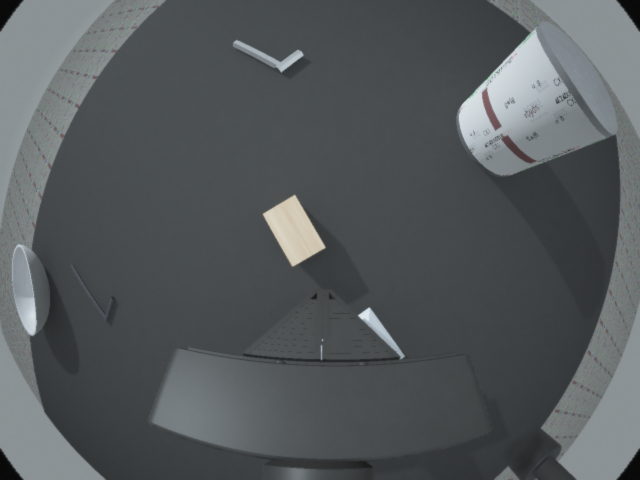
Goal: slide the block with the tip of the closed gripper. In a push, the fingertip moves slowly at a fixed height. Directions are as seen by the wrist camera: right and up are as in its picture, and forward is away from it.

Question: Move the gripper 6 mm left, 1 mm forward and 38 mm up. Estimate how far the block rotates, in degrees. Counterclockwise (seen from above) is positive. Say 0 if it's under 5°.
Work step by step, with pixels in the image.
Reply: The push goes from [323, 293] to [311, 227].
In the image, it goes mostly up.
The center of mass is at [295, 231].
The push's line passes right of the center of mass.
Pushing up, right of the center of mass, turns it counterclockwise.
Answer: 20

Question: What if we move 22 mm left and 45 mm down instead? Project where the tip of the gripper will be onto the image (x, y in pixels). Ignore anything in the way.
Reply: [288, 360]

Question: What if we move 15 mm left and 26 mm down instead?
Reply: [298, 334]

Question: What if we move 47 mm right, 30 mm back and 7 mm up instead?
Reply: [421, 289]

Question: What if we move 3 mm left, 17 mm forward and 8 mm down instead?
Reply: [318, 299]
